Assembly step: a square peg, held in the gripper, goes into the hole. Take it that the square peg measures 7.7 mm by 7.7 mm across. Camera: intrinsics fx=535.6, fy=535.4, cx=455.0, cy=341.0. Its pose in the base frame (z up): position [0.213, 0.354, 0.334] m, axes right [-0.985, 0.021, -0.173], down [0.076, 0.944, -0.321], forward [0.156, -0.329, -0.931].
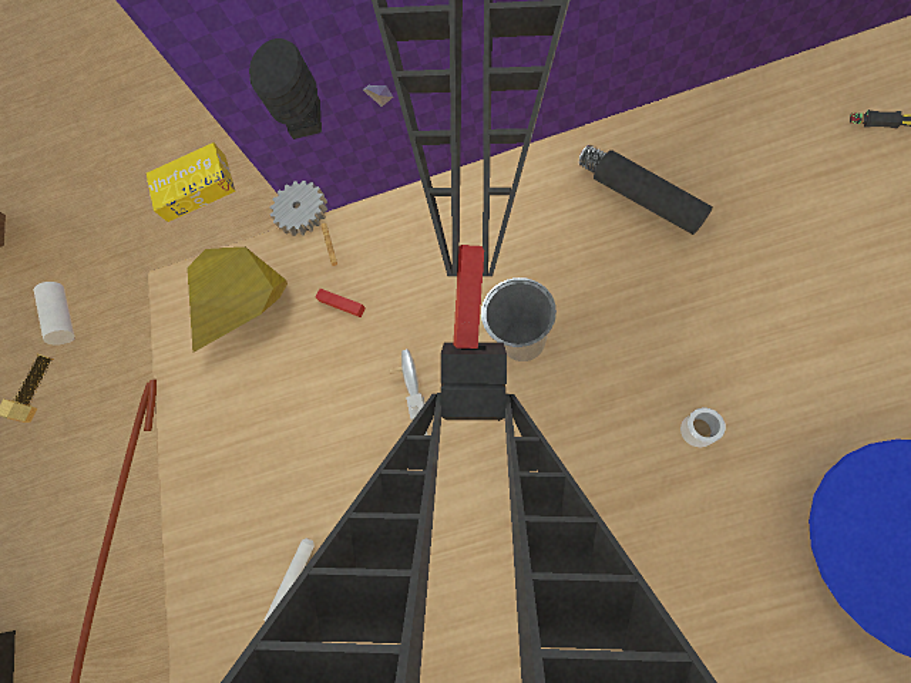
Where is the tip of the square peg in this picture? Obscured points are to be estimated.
(465, 346)
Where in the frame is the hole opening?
(473, 347)
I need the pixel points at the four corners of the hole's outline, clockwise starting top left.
(461, 345), (485, 345), (486, 350), (461, 350)
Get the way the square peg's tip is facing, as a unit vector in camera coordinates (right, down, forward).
[-0.06, 0.99, 0.13]
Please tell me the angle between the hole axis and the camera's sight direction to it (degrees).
79°
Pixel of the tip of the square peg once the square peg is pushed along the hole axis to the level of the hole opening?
(465, 347)
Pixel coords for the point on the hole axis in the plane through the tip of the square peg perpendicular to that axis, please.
(473, 346)
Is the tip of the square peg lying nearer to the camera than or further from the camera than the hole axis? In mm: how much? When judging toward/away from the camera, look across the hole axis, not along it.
Can't tell exactly from this view: somewhere between 6.0 mm nearer and 6.0 mm further. A closer look or another angle would help.
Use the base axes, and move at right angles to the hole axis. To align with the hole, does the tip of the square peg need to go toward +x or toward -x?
-x
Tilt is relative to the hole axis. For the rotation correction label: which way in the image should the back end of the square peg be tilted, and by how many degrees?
Left, 3°
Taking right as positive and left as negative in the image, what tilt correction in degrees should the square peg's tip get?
3°
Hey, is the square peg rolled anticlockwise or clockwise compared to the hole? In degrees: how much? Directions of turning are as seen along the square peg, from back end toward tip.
Can't tell exactly from this view: somewhere between 6° anticlockwise and 37° anticlockwise. A closer look or another angle would help.
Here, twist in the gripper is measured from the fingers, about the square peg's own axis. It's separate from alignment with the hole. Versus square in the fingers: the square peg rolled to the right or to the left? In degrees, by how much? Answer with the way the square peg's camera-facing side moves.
Can't tell exactly from this view: somewhere between 12° left and 19° right. I'd look again from closer, or from another side.
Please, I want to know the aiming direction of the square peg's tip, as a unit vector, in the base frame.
[0.16, 0.89, -0.43]
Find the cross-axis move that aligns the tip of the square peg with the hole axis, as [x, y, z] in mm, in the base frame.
[-3.0, 0.1, -0.5]
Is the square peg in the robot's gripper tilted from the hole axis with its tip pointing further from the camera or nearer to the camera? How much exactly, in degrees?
Nearer, 3°
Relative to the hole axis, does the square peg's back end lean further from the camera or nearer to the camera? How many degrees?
Further, 3°
